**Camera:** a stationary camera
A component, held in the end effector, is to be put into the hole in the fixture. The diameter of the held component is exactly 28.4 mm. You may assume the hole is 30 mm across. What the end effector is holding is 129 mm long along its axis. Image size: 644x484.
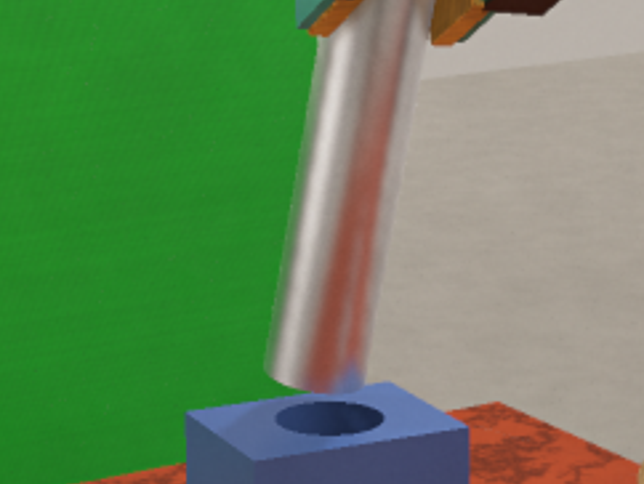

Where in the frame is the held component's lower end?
(314, 374)

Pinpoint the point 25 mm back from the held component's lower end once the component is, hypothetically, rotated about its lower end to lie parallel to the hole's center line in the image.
(313, 286)

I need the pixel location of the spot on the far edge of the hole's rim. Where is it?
(329, 401)

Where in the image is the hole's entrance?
(329, 418)

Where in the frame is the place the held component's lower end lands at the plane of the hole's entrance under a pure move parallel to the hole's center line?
(314, 408)

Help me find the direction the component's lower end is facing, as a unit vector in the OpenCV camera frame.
[-0.14, 0.95, 0.27]

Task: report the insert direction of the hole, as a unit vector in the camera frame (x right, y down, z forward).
[0.03, 0.98, 0.20]

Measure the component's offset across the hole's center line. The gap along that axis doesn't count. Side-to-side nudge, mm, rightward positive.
4.1 mm

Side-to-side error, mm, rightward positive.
-4.1 mm

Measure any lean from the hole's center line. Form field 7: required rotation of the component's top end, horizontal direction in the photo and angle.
Left, 10°

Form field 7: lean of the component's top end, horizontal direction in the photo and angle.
Right, 10°

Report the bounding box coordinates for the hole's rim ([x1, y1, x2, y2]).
[274, 401, 384, 435]

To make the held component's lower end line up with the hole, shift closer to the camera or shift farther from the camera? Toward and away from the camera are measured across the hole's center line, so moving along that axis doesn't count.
closer

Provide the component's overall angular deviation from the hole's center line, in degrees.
11
